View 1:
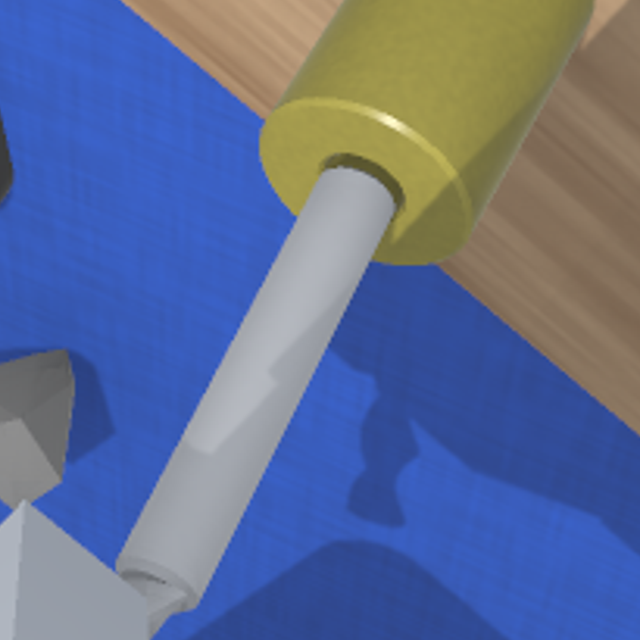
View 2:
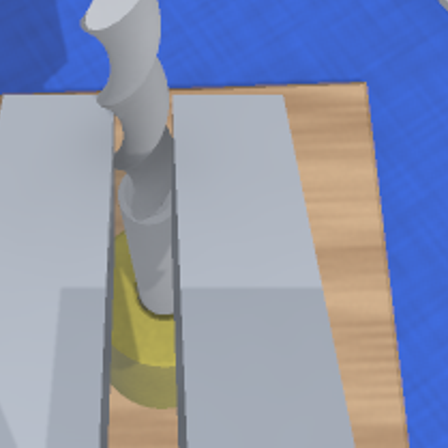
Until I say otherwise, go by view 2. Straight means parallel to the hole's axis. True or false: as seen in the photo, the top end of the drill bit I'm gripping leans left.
True
